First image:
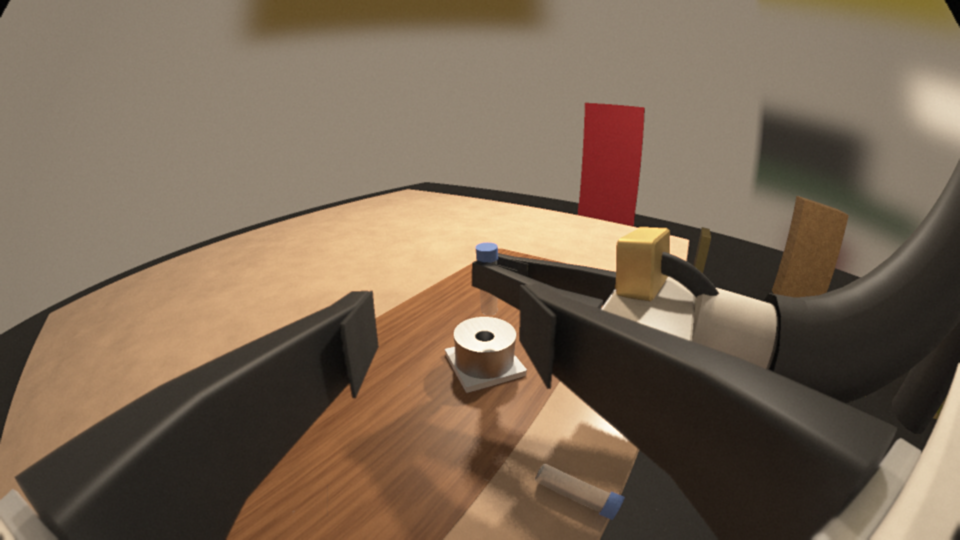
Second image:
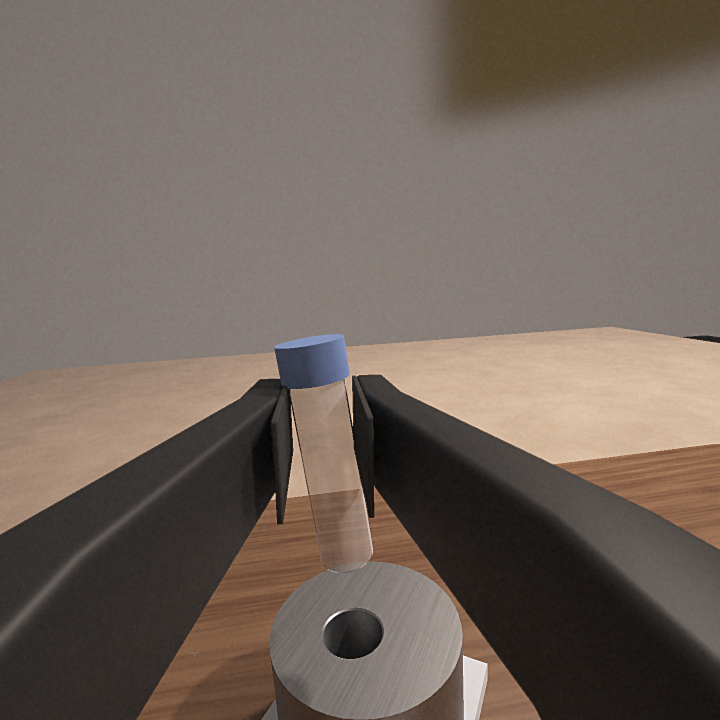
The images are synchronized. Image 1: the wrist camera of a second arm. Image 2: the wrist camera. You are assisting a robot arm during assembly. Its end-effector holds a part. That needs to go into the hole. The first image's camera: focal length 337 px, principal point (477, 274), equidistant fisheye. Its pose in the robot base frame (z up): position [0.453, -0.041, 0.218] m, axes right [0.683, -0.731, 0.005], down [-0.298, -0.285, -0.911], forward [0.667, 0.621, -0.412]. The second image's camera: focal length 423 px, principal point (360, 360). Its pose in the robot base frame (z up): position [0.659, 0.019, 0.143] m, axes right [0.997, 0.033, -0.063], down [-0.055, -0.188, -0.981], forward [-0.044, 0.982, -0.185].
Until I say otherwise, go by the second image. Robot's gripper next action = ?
Tilt the part's top 5° right, pivoting on its tip. Move the part 4.6 mm to the far side. Then slide it straight in.
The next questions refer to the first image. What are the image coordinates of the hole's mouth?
(484, 336)
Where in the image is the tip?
(489, 311)
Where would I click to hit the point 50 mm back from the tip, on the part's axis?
(487, 259)
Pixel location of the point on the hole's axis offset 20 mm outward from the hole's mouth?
(484, 317)
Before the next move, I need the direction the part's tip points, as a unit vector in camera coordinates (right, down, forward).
[0.05, 0.88, 0.47]
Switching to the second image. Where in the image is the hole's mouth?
(352, 631)
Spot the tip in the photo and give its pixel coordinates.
(347, 556)
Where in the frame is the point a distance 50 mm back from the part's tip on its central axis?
(316, 384)
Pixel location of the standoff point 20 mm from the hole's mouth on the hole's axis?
(348, 572)
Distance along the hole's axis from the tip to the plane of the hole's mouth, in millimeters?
28.5 mm
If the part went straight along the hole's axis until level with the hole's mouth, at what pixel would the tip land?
(354, 644)
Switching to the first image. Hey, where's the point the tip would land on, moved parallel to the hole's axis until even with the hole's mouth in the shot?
(488, 337)
